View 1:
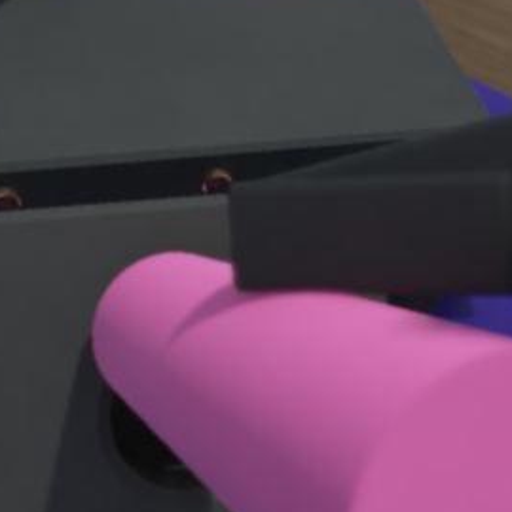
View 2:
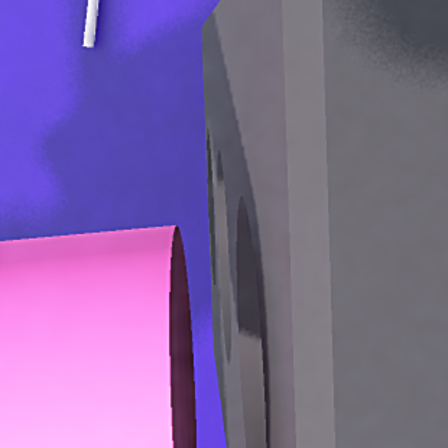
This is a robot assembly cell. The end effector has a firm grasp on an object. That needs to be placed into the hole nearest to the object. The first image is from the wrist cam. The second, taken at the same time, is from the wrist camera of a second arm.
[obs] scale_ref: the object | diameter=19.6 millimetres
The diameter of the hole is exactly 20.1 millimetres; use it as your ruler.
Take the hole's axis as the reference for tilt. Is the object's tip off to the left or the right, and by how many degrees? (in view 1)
The left, 2°
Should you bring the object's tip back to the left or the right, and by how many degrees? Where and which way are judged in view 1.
The right, 2°
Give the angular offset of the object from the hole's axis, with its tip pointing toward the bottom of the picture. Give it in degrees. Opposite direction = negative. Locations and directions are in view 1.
-3
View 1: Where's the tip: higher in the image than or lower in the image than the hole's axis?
Higher
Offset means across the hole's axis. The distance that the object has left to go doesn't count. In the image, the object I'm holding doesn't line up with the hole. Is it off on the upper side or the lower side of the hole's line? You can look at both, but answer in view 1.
upper
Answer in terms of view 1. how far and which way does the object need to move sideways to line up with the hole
3.4 mm right
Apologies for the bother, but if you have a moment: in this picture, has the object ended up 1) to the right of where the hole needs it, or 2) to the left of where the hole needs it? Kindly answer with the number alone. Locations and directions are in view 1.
2
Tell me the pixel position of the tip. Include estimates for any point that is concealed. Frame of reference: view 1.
(173, 332)
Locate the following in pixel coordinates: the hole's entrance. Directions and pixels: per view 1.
(192, 413)
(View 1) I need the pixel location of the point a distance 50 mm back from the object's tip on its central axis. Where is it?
(306, 409)
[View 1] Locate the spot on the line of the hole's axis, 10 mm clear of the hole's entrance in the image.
(209, 424)
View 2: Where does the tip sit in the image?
(185, 393)
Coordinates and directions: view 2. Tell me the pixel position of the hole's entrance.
(249, 359)
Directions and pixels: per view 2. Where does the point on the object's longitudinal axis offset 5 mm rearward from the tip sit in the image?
(92, 407)
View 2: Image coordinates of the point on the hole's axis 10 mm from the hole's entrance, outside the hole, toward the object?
(99, 379)
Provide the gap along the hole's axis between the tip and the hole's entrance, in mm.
4.5 mm
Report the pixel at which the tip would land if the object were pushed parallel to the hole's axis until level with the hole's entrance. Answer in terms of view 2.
(263, 382)
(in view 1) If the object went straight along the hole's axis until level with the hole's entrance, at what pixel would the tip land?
(166, 329)
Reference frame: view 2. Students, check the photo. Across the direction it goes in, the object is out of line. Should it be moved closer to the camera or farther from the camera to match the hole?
Farther
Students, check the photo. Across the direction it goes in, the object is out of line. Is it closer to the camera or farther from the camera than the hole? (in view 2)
Closer
